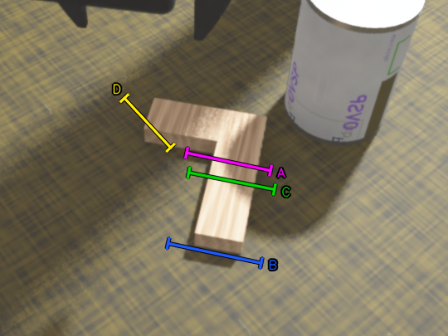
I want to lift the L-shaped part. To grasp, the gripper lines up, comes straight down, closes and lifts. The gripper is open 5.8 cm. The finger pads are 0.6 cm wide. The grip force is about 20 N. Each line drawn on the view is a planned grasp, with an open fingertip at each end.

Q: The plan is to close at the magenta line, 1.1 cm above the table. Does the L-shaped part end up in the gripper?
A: Yes.
